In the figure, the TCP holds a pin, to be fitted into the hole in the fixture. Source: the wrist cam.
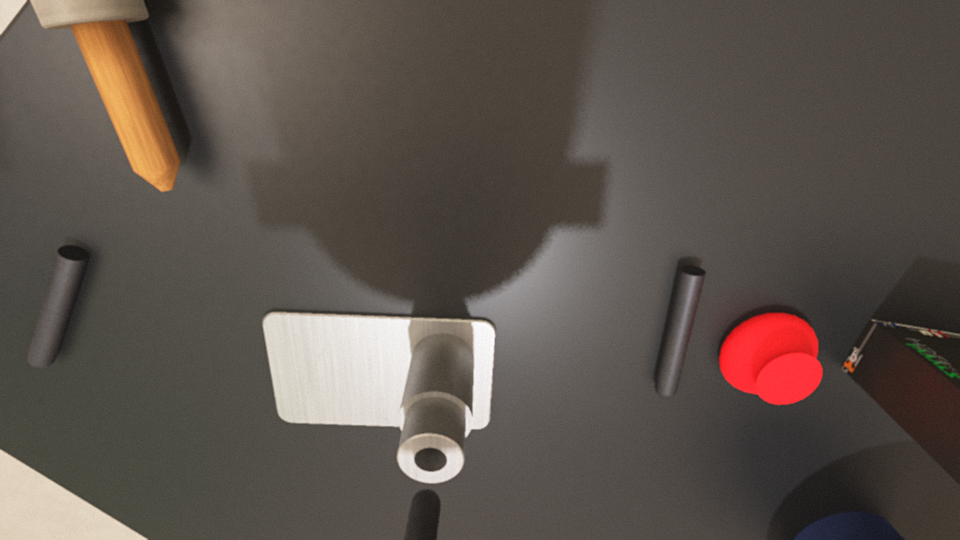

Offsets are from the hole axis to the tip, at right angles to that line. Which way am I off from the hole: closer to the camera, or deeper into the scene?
Deeper into the scene.
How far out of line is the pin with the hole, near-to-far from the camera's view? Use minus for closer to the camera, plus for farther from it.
+4.6 mm
